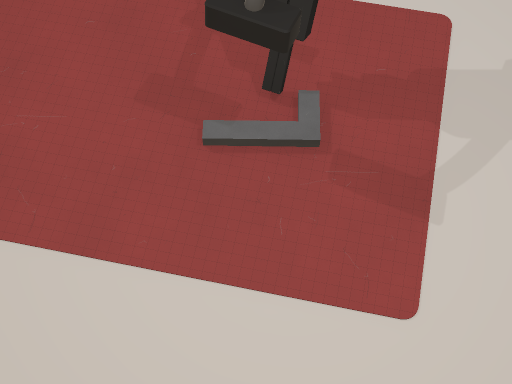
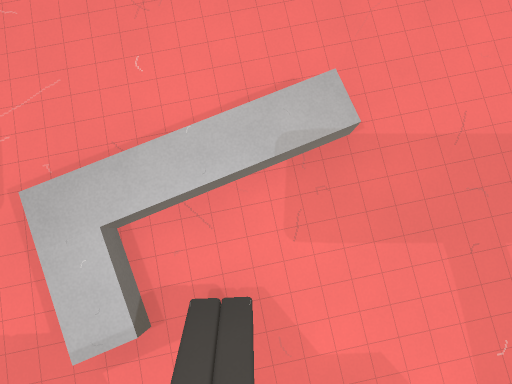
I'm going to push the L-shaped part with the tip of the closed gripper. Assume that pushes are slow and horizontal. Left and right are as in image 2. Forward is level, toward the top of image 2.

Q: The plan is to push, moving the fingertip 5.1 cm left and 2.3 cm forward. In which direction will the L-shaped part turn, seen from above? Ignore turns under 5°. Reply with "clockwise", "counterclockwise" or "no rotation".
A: clockwise

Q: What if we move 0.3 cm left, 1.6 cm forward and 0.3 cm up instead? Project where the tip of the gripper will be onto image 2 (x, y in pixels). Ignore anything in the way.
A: [211, 252]
